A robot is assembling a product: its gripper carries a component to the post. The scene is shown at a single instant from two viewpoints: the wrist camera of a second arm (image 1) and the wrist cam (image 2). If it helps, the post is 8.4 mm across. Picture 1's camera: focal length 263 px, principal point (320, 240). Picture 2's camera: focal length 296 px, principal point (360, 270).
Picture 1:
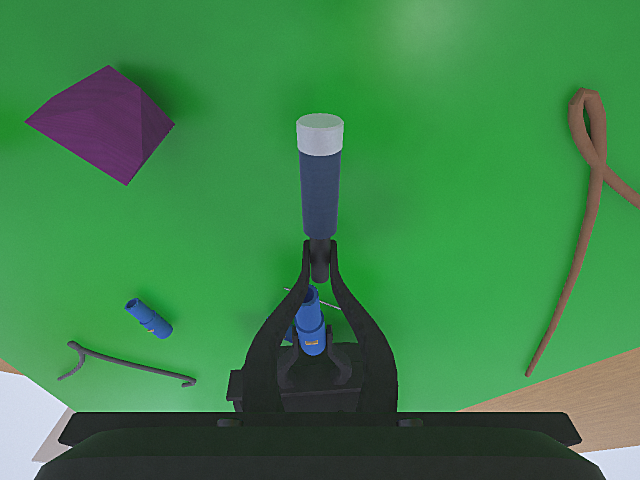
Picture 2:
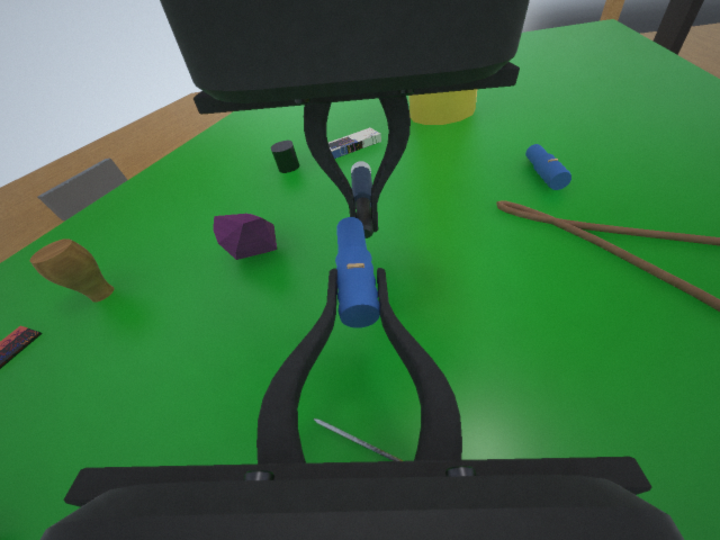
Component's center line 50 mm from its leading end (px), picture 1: (313, 342)
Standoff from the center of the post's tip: 3.2 mm
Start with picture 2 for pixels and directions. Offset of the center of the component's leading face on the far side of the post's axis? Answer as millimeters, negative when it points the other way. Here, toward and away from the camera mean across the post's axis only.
-6.4
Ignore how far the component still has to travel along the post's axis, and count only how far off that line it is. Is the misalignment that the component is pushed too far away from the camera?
No
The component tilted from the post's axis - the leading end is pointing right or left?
Left
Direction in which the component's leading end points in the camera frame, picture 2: [-0.09, -0.71, 0.69]
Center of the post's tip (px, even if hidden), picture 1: (320, 278)
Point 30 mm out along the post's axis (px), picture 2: (367, 276)
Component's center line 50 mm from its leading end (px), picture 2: (359, 314)
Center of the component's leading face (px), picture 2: (349, 227)
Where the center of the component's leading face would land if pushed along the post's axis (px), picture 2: (349, 223)
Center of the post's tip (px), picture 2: (365, 233)
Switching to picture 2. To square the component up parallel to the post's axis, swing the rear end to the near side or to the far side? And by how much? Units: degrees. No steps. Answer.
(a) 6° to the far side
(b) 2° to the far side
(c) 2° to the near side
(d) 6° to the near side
c
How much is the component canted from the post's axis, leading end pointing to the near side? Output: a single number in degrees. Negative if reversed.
2
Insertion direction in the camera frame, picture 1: [0.00, -0.73, -0.68]
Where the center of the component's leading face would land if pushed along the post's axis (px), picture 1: (304, 290)
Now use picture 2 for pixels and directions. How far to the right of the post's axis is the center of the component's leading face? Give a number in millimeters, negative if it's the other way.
-7.2
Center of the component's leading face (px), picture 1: (304, 294)
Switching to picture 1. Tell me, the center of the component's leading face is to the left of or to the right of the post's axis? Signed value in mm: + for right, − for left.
-7.2
